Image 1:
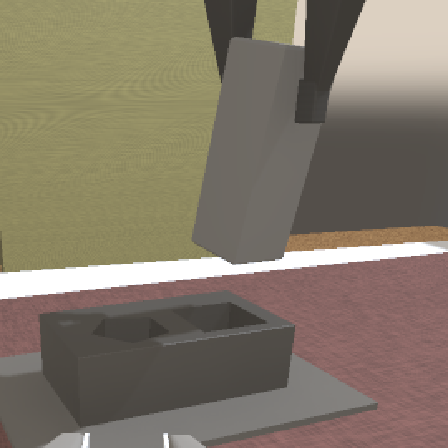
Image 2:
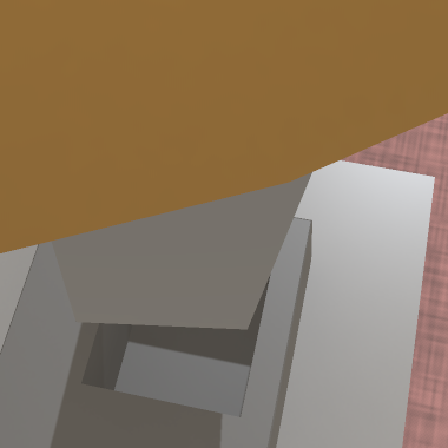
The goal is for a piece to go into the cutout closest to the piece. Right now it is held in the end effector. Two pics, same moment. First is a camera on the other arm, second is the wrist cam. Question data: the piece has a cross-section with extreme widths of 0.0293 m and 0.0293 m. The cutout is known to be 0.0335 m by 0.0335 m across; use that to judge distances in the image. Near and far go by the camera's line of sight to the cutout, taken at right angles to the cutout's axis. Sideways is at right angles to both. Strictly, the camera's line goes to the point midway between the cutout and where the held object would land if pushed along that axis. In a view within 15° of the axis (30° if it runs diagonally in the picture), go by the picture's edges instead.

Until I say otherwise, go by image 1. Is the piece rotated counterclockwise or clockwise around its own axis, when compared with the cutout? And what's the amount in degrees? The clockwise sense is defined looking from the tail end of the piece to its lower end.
Counterclockwise, 11 deg
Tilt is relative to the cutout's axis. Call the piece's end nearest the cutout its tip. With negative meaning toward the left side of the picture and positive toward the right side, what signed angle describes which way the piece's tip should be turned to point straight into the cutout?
+8°
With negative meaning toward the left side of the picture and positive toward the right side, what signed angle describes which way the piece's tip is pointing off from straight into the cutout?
-8°
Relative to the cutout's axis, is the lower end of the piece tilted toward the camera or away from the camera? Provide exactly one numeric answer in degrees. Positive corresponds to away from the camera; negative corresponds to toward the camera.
5
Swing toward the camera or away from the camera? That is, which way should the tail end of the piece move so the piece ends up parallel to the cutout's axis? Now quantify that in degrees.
Away, 5 deg
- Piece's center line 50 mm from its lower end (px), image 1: (264, 131)
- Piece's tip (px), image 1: (236, 251)
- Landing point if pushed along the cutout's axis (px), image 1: (230, 314)
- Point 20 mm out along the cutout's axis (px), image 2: (166, 294)
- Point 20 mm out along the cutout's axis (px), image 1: (221, 274)
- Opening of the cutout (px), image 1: (218, 316)
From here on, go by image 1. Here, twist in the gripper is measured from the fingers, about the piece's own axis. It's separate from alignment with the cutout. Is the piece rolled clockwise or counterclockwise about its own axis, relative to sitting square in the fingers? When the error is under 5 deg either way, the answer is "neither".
neither
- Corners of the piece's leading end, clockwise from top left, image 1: (194, 243), (238, 239), (278, 259), (233, 265)
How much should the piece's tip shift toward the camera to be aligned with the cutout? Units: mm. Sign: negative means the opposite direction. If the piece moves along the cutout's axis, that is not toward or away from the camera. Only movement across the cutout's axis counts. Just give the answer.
3
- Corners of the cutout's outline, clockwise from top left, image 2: (127, 228), (274, 256), (240, 417), (81, 383)
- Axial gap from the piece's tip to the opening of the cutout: 30 mm
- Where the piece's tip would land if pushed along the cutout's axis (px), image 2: (189, 287)
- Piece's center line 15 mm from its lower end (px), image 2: (171, 216)
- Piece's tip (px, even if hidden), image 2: (169, 246)
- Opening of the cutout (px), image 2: (181, 317)
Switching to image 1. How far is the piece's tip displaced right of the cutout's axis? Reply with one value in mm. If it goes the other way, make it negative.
6
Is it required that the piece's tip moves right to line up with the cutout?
No
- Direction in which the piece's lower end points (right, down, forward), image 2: [-0.15, 0.50, 0.85]
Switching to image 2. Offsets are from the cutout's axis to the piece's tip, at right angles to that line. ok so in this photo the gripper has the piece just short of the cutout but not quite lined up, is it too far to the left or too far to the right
too far to the right
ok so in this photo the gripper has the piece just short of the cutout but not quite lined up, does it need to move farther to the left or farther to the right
farther to the left
